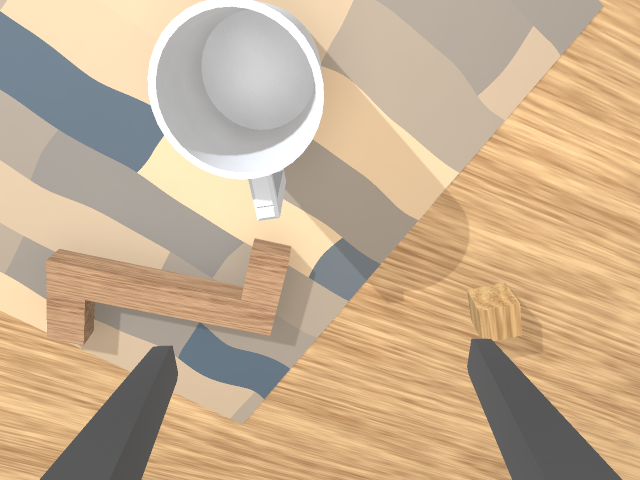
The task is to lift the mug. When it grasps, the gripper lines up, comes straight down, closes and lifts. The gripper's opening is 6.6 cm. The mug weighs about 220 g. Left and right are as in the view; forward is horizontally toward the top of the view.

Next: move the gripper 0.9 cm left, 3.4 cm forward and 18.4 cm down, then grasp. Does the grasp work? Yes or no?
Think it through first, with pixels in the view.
Open fingertips: [241, 85] and [361, 83]
Their height above the table: 3.7 cm
Way in: clear.
The fingers overlap it by 5.6 cm from their tips.
Width at the pads: 0.4 cm
Once gripped, the pads press on it head-on.
Weight: about 220 g
Center of mass: [253, 92], 3.6 cm horizontally from the middle of where it's gripped
The pads can hold that.
Answer: Yes
